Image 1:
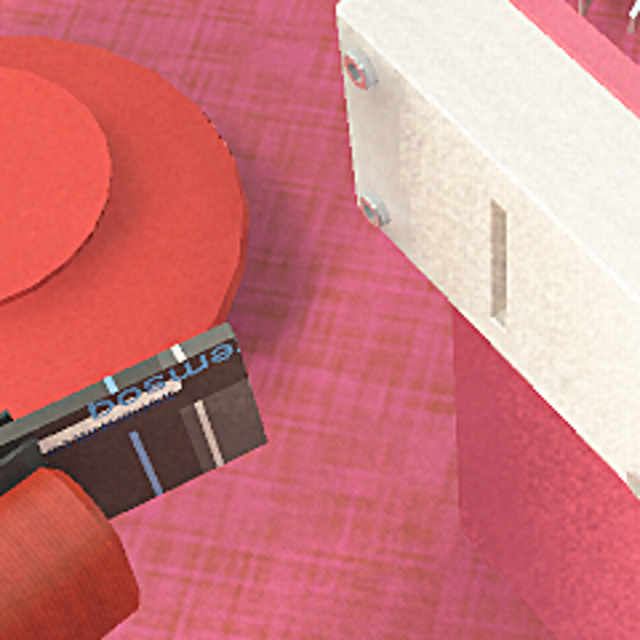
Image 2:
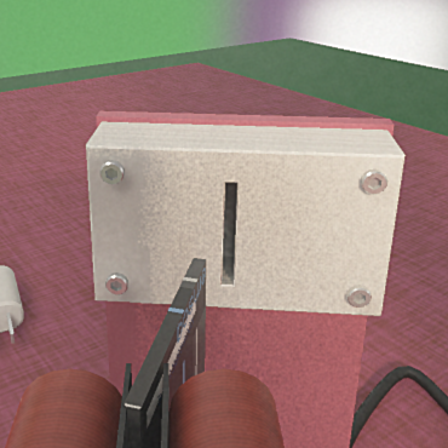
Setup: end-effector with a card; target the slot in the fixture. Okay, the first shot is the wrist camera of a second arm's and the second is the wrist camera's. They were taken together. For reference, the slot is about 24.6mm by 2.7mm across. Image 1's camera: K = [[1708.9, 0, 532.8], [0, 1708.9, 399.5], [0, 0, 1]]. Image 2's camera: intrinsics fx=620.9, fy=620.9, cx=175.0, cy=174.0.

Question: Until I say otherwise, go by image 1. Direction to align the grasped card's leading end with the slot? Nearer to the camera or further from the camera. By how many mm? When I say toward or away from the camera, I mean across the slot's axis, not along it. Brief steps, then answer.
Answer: Image 1: leading end at [249, 385], slot at [497, 268]
Image 2: leading end at [199, 320], slot at [229, 235]
Let g be the gap along the axis, d the offset away from image 1's camera, and s the offset downward in image 1
s ≈ -4.5 mm
In image 1 it looks 30.6 mm out along the axis: 0.93 g + 0.37 d = 30.6
In image 2 it looks 14.0 mm out along the axis: 0.47 g + 0.77 d + 0.43 s = 14.0
Solving: g = 32.6 mm, d = 0.8 mm
Answer: nearer, 0.8 mm
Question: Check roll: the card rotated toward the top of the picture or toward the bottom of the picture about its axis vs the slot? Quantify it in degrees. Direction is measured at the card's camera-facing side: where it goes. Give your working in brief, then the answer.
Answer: Across its leading end, its midline runs from [245, 378] to [253, 392]
Matched to the slot, that would run from [245, 378] to [253, 392]
So it's rolled about 0°
Answer: 0 degrees
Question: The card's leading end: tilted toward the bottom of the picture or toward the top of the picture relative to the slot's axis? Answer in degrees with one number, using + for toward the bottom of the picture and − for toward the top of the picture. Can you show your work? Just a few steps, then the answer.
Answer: Leading end at [249, 385]
20 mm back along its center line: [84, 463]
If it were straight, that would be at [97, 484]
The difference has a component of 25.4 px toward the top of the picture
At about 9.2 px/mm, that's 25.4 / 9.2 = 2.8 mm
Its rear end leans asin(2.8 / 20) = 8° that way, so its leading end points toward the bottom of the picture
Answer: 8
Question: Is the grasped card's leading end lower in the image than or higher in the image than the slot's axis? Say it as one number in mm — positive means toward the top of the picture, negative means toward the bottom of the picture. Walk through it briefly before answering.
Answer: Leading end at [249, 385], slot at [497, 268]
Gap along the axis ≈ 32.5 mm
Pushed straight in, it lands at [474, 237]
Its miss has a component of 38.3 px toward the top of the picture
Scale that way ≈ 8.43 px/mm
Offset = 38.3 / 8.43 = 4.5 mm
Answer: 4.5
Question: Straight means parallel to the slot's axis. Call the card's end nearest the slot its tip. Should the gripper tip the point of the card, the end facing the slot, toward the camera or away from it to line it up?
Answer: Away from it
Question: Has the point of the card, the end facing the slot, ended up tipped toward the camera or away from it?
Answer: Toward the camera
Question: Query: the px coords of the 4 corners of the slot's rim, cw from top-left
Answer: [490, 197], [505, 212], [504, 332], [490, 318]
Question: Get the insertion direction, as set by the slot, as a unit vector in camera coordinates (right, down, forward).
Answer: [0.77, -0.54, 0.34]
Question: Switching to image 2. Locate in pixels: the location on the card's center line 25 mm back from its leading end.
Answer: [153, 436]
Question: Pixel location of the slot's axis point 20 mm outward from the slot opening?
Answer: [227, 287]
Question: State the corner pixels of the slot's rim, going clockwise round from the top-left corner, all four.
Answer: [224, 182], [237, 183], [233, 285], [221, 285]
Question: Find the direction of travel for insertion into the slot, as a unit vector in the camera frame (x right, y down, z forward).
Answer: [0.10, -0.38, 0.92]
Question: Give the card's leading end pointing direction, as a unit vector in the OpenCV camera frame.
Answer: [0.27, -0.40, 0.88]
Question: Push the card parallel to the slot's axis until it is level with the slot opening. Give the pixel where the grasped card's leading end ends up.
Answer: [208, 229]
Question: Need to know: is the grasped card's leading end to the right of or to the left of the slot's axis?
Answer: left
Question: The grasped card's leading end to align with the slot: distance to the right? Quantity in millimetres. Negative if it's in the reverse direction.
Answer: 4.5
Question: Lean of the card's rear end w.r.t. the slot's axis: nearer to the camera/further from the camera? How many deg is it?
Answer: further, 2 degrees
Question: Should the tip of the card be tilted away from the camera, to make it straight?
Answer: Yes
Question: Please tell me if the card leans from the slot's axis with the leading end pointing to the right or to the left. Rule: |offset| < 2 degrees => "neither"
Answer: right
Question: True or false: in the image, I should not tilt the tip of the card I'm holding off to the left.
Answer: False
